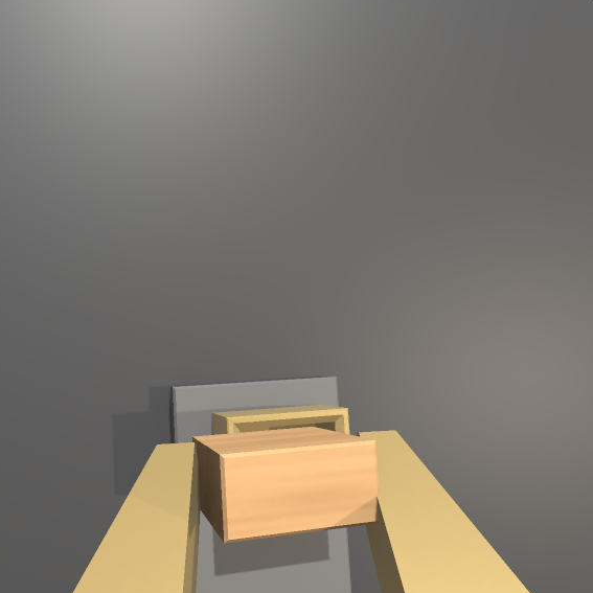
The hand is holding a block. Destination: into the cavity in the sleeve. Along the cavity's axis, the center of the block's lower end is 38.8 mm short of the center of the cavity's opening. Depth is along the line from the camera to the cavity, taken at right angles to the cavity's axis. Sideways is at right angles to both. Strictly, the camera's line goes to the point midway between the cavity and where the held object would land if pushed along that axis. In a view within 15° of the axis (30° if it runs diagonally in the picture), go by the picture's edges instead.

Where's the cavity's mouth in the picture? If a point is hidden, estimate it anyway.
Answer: (291, 455)
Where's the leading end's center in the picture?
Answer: (255, 463)
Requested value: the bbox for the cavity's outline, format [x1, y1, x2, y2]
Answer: [240, 422, 341, 490]
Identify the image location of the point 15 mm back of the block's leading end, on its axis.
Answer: (277, 475)
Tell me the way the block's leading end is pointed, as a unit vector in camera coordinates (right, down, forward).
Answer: [-0.24, 0.11, 0.96]
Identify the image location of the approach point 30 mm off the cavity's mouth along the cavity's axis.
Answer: (335, 473)
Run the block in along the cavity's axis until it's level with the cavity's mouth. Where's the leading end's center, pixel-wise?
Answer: (217, 441)
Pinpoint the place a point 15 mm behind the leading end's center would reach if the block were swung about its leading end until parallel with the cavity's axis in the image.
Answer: (277, 476)
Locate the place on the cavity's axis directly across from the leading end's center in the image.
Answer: (352, 480)
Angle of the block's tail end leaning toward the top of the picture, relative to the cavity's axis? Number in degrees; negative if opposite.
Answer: 0.2
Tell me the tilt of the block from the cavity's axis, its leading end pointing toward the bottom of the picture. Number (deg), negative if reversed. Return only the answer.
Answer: 0.2
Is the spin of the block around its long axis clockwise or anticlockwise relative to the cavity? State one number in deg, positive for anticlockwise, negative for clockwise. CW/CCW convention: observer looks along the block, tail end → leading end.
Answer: 0.0
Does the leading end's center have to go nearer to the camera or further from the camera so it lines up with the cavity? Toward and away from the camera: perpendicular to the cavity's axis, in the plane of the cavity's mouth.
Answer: Further
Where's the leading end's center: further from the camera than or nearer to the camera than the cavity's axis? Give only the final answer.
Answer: Nearer
